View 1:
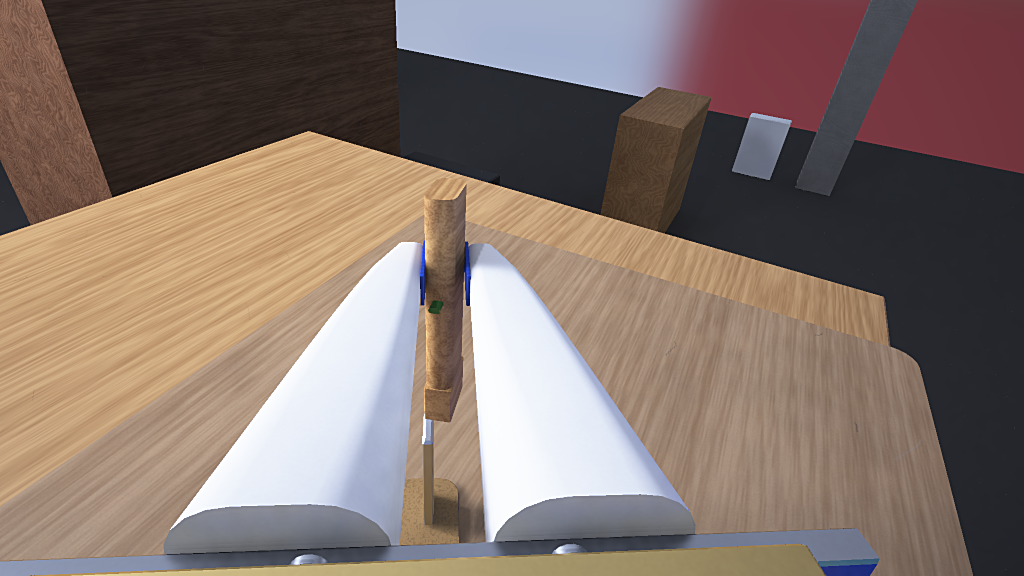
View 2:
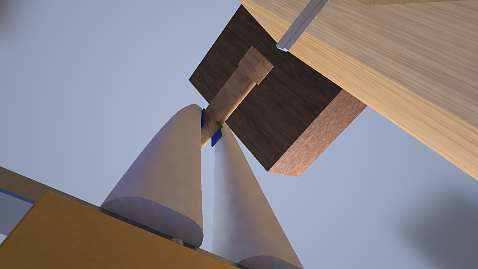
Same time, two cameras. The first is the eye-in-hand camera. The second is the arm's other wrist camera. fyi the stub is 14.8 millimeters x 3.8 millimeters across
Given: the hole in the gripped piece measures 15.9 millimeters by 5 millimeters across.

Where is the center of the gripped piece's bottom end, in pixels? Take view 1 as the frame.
(444, 402)
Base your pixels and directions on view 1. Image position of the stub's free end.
(428, 426)
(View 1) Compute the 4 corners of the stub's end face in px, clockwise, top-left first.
(425, 412), (432, 412), (431, 440), (424, 440)
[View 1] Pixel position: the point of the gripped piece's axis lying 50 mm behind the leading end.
(445, 279)
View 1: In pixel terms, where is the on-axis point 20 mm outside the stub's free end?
(428, 386)
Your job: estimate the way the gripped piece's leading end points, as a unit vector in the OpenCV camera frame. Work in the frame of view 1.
[-0.06, 0.87, 0.49]
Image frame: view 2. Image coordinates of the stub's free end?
(281, 49)
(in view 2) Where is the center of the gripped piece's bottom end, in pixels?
(262, 55)
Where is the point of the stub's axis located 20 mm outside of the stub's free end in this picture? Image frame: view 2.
(259, 77)
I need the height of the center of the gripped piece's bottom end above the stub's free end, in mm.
9.2 mm
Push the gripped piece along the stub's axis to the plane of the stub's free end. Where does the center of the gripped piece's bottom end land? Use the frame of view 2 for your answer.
(272, 42)
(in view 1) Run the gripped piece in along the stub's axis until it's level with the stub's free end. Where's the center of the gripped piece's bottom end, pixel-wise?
(443, 419)
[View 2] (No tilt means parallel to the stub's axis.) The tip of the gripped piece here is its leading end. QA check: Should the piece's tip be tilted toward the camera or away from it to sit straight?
The tip should be tilted 5° away from the camera.
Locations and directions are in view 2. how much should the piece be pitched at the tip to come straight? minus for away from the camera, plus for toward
-5°
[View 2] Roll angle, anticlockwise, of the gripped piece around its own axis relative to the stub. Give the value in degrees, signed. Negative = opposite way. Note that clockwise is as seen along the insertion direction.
-13
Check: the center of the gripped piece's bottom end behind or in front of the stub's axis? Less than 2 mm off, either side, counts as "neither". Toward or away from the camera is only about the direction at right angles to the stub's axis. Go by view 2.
neither
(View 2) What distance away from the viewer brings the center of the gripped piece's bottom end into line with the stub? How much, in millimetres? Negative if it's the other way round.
-1.3
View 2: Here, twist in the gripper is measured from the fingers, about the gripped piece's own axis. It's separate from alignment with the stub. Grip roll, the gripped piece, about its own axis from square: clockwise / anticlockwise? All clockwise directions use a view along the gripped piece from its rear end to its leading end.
clockwise
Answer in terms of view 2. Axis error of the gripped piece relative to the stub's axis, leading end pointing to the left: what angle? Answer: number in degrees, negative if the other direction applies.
-1
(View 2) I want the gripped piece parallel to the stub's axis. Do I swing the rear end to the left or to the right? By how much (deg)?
right, 1 degree
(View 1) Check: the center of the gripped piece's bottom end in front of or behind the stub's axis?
behind
